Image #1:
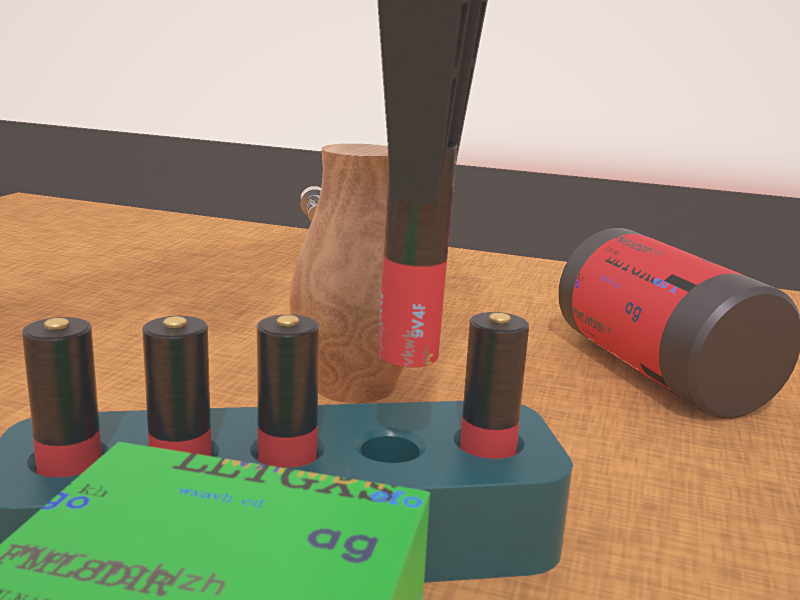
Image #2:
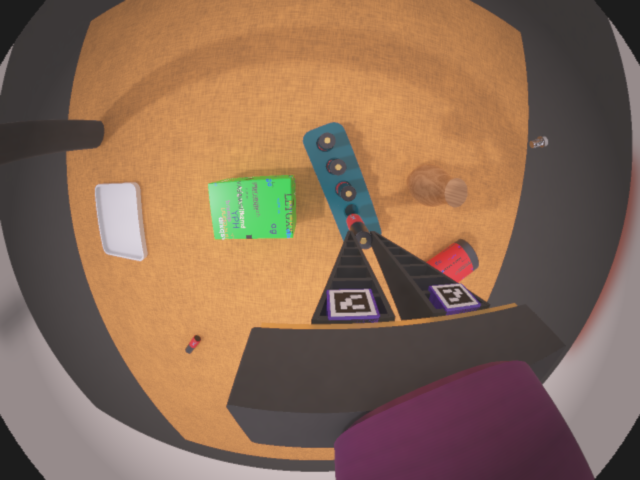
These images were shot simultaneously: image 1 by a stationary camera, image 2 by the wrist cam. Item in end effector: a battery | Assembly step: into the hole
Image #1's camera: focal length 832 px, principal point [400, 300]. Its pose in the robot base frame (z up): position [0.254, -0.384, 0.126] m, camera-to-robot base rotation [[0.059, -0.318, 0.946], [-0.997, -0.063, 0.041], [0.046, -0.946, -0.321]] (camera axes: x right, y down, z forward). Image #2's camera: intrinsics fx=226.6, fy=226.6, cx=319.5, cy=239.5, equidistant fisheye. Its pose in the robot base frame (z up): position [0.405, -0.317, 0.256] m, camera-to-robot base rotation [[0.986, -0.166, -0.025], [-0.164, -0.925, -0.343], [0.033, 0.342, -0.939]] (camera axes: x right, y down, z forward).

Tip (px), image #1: [408, 355]
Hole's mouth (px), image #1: [390, 444]
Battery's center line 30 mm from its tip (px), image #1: [417, 232]
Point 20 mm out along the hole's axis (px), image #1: [393, 370]
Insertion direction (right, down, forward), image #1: [-0.05, 0.95, 0.32]
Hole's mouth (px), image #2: [352, 211]
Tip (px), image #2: [353, 221]
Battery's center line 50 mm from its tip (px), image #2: [363, 240]
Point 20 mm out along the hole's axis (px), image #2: [355, 215]
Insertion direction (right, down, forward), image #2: [-0.03, -0.34, 0.94]
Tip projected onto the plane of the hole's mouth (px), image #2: [349, 214]
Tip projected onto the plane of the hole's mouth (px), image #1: [403, 451]
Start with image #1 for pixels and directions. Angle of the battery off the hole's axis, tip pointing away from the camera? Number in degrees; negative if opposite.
+2
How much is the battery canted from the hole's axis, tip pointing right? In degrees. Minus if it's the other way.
-1
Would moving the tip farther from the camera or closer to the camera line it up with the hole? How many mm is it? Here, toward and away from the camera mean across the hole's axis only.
Farther, 3.2 mm
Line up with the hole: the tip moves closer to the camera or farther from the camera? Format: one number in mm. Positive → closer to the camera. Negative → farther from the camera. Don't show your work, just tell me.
-3.2
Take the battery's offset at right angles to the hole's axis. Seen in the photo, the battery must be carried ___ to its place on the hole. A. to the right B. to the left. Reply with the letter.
B
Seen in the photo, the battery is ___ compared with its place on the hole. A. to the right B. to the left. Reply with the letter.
A
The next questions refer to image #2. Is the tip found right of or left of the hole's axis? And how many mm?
Left, 2.4 mm
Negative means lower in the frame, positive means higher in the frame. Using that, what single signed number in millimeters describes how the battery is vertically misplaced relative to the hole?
-3.8 mm
